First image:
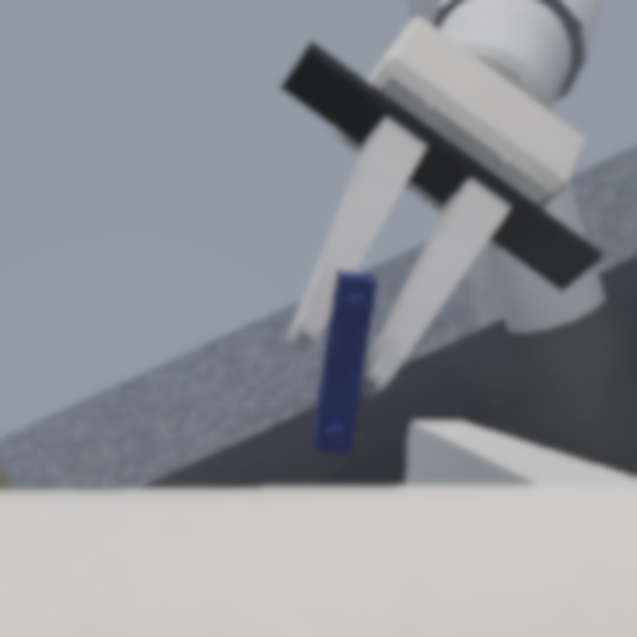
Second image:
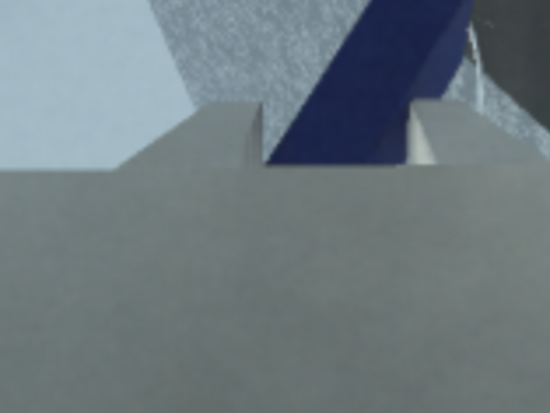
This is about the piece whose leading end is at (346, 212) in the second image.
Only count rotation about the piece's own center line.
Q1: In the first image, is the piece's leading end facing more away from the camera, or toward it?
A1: toward
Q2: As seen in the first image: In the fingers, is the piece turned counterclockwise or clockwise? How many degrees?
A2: counterclockwise, 28.5°
